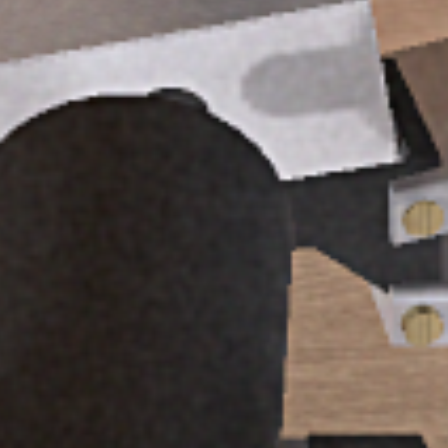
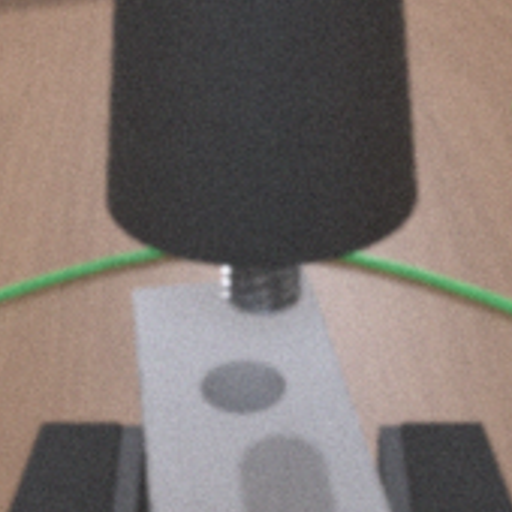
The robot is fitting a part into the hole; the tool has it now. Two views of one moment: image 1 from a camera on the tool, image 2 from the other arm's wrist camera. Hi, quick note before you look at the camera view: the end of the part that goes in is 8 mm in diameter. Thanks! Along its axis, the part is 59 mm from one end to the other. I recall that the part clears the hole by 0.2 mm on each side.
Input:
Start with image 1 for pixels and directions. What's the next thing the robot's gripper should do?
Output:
Shift the part 3.8 mm right and 1.9 mm to the far side. Then slide it straight in.
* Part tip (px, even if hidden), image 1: (132, 152)
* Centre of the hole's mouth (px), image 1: (170, 121)
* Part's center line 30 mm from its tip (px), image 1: (120, 373)
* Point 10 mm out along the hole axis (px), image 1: (171, 183)
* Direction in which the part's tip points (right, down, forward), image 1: [0.02, -0.42, 0.91]
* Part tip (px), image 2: (263, 296)
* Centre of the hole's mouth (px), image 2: (243, 386)
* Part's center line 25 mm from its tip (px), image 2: (259, 59)
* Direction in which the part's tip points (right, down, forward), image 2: [0.02, 0.95, 0.30]
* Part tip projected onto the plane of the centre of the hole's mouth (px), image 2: (264, 362)
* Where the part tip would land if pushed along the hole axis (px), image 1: (132, 106)
